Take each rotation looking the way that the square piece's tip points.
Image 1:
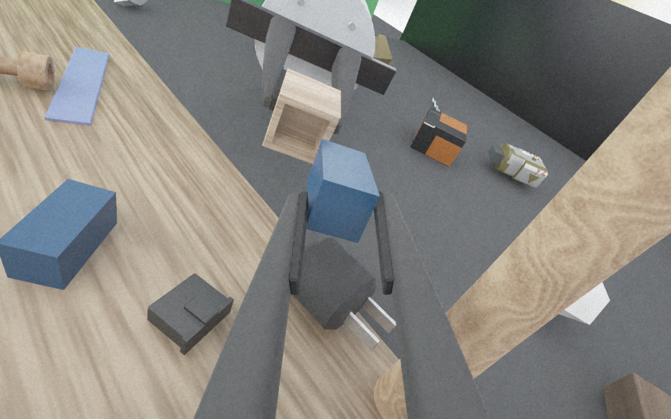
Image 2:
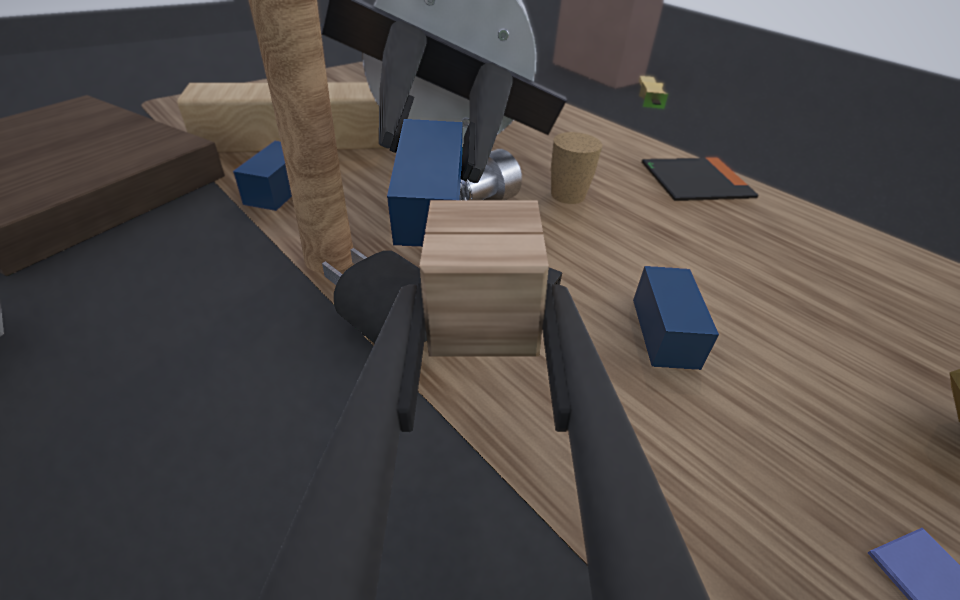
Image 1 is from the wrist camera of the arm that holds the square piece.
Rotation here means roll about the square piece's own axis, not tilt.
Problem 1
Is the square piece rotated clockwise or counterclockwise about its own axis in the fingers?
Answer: clockwise

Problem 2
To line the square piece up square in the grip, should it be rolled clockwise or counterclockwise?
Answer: counterclockwise
